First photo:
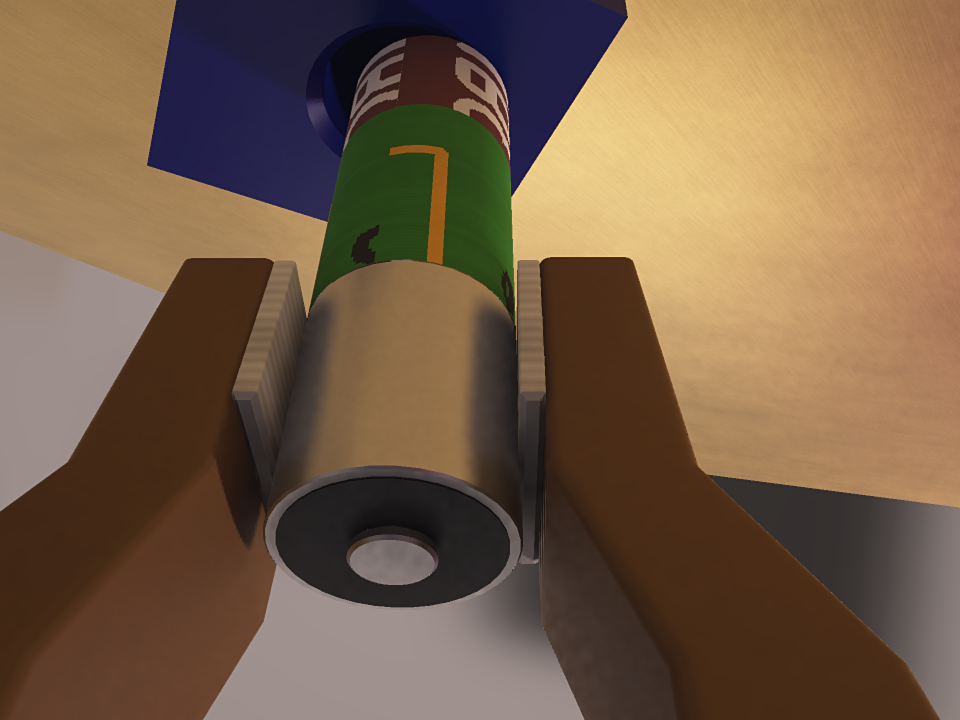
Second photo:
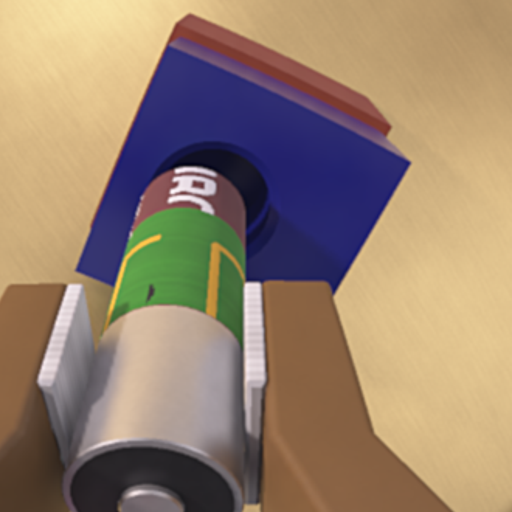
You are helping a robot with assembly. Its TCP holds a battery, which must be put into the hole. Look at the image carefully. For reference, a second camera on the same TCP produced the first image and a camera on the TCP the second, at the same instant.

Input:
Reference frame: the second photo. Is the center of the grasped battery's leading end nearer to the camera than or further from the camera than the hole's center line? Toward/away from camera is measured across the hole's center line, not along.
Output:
Further
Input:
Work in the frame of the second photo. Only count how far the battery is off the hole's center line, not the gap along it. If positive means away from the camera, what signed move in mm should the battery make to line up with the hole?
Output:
-1.8 mm
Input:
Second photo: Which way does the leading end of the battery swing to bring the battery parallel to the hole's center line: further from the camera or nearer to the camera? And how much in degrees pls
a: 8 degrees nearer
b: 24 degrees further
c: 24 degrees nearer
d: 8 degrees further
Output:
d
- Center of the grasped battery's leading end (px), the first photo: (431, 108)
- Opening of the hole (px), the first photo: (403, 108)
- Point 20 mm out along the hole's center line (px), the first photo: (392, 209)
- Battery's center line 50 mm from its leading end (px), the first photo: (408, 370)
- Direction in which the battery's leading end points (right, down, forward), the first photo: [0.01, -0.71, 0.70]
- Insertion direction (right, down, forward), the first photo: [0.02, -0.81, 0.59]
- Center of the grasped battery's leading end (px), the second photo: (192, 215)
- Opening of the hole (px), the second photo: (212, 206)
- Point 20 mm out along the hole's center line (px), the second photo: (209, 242)
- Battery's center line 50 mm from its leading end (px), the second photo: (167, 385)
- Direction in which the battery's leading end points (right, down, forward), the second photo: [0.04, -0.64, 0.77]
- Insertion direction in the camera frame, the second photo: [0.02, -0.52, 0.86]
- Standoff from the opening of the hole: 1.5 mm
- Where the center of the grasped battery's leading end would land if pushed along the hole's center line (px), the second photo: (192, 212)
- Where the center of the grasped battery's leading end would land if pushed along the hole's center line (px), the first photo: (432, 100)
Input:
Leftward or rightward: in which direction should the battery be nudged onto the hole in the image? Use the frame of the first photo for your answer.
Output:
Leftward
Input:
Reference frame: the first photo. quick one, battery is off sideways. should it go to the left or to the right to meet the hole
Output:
to the left
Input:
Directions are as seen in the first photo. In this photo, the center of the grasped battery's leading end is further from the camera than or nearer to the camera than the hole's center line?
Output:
Nearer
